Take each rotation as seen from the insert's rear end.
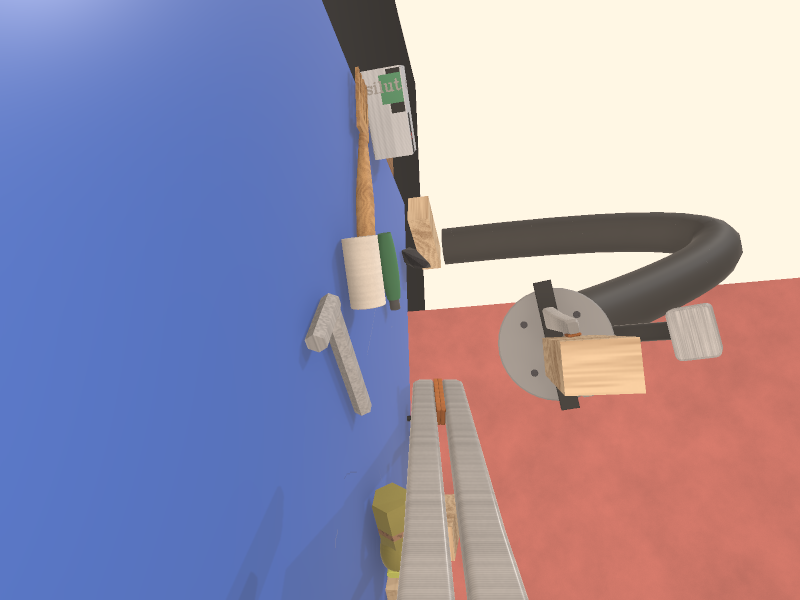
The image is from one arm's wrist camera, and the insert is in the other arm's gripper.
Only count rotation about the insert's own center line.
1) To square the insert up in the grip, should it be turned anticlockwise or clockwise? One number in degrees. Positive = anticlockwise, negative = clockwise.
-7
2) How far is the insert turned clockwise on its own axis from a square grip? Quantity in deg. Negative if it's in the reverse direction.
-7
